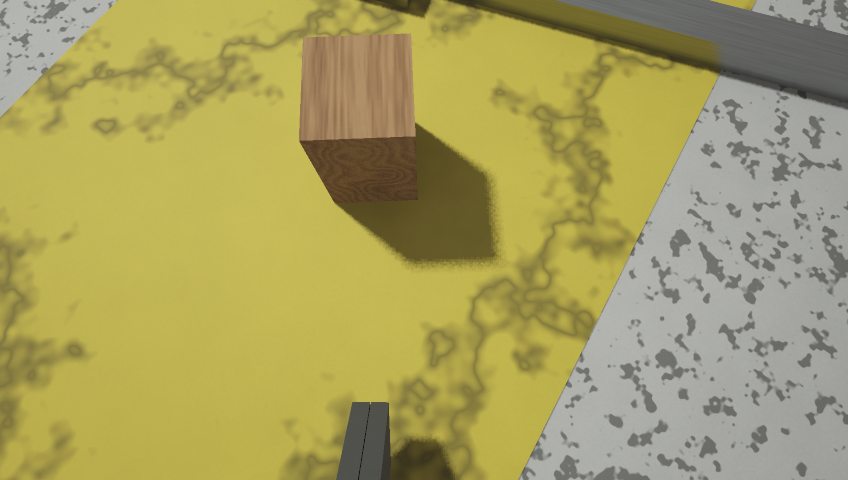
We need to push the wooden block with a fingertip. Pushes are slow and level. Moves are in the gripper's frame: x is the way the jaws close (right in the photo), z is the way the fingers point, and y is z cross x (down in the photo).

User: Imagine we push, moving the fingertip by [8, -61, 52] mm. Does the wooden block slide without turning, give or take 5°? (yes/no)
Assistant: no
